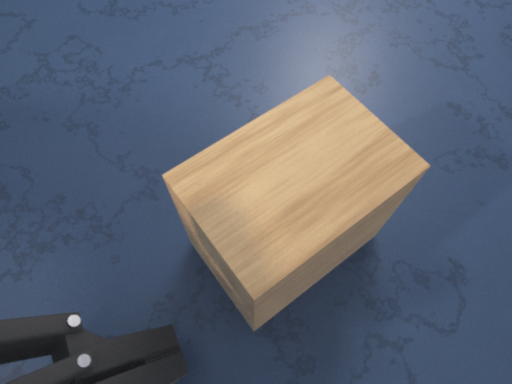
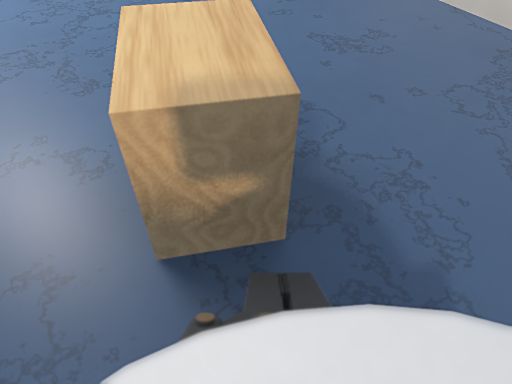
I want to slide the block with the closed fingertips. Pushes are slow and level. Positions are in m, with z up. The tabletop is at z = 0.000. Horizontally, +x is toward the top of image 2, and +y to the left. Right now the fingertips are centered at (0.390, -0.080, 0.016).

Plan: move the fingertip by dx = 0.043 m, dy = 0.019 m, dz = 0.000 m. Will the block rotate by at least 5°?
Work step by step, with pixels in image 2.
The push goes from (280, 300) to (231, 208).
In image 2, it goes mostly up.
The center of mass is at (204, 124). Projected to the push's height, it's at (208, 161).
The push's line passes through the center of mass.
Pushing up, through the center of mass, slides it with almost no turn.
Answer: No

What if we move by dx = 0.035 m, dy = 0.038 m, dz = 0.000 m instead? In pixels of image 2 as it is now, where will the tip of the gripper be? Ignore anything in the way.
(184, 222)

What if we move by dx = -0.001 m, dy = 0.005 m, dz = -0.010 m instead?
(266, 314)

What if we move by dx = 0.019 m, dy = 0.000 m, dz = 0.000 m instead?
(278, 255)

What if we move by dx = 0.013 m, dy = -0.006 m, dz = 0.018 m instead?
(298, 239)

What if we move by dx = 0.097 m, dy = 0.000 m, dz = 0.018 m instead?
(273, 103)
